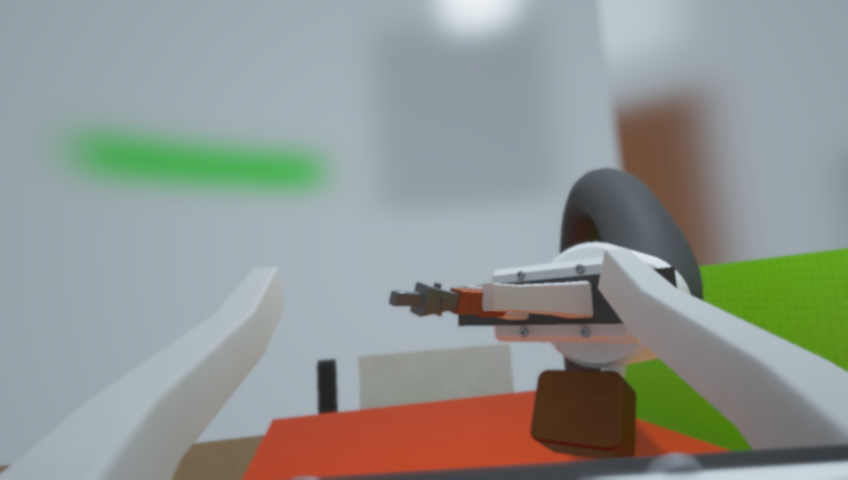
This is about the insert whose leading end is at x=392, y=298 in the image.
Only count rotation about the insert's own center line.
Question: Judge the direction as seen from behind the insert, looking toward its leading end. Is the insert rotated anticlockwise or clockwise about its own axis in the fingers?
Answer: anticlockwise
